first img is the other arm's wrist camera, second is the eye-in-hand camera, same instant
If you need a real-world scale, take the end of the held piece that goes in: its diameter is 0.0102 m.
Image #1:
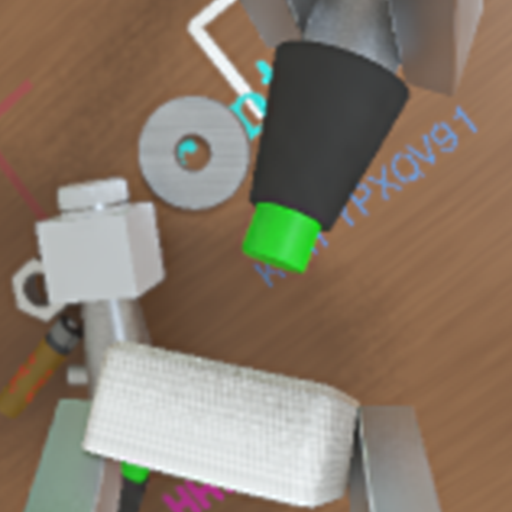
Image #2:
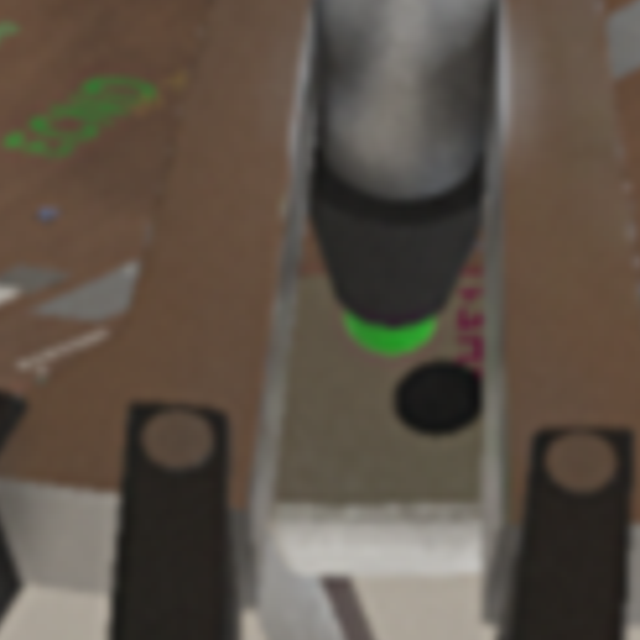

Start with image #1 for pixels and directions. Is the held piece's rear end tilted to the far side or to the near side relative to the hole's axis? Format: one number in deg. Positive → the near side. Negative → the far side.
2
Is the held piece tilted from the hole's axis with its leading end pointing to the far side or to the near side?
Far side
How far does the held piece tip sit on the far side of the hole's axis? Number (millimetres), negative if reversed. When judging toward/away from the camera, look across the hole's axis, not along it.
0.9
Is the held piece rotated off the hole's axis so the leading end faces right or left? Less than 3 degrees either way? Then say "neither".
Left
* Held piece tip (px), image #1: (272, 261)
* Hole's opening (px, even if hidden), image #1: (272, 378)
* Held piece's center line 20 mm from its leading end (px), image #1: (317, 141)
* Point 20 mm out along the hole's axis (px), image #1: (301, 248)
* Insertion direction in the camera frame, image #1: [-0.23, 0.95, -0.23]
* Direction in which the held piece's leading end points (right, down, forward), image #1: [-0.36, 0.92, -0.18]
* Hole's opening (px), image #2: (439, 397)
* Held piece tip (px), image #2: (390, 319)
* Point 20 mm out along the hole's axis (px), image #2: (423, 304)
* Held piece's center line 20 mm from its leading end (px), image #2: (396, 211)
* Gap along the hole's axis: 17.3 mm
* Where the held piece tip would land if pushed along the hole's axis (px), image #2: (406, 398)
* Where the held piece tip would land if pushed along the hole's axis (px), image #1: (246, 372)
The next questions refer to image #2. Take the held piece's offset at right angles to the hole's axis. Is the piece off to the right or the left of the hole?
It's off to the left.
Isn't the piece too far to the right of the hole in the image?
No
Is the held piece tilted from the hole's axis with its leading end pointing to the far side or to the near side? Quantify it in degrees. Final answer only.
2 degrees to the far side
